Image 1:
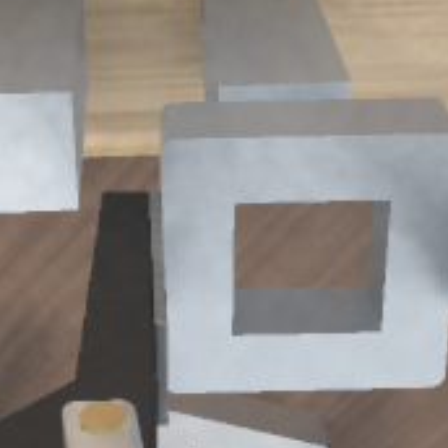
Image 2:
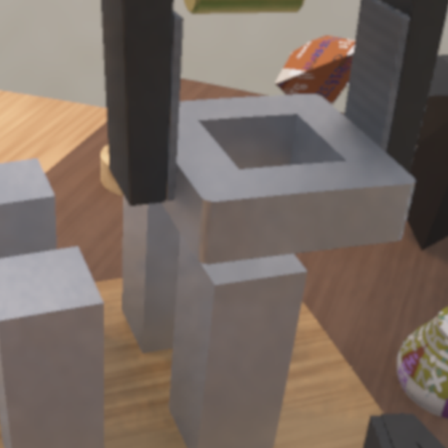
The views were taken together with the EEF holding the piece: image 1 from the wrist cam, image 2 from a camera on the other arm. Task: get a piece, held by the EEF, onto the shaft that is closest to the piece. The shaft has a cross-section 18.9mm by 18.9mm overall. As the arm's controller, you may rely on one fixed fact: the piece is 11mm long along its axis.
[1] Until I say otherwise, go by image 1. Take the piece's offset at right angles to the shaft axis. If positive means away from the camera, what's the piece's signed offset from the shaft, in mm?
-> +5.2 mm
